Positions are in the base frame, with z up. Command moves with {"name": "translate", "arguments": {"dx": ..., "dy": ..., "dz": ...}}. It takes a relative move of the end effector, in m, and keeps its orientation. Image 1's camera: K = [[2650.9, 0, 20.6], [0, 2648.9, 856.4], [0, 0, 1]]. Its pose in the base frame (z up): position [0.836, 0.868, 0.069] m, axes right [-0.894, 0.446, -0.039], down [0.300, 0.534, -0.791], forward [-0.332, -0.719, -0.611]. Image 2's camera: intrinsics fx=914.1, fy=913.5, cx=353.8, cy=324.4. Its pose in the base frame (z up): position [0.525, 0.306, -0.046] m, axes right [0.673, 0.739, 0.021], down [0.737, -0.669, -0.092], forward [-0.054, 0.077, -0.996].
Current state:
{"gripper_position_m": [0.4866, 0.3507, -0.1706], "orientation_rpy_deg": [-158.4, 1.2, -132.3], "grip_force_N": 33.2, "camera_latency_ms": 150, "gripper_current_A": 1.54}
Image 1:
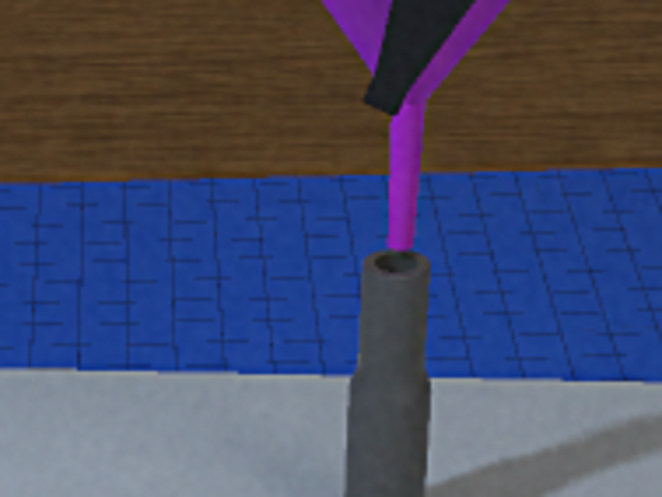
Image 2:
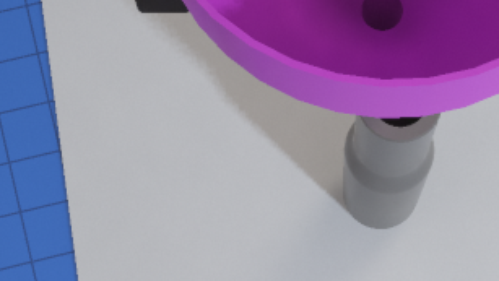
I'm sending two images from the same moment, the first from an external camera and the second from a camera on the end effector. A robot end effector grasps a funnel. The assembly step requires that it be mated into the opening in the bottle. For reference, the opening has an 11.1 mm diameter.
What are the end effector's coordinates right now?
[0.4866, 0.3507, -0.1706]

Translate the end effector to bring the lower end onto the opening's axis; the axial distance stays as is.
{"name": "translate", "arguments": {"dx": 0.0033, "dy": 0.0035, "dz": 0.0000}}

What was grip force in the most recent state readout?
33.2 N

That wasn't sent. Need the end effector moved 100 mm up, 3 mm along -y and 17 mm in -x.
{"name": "translate", "arguments": {"dx": -0.0170, "dy": -0.0030, "dz": 0.1000}}
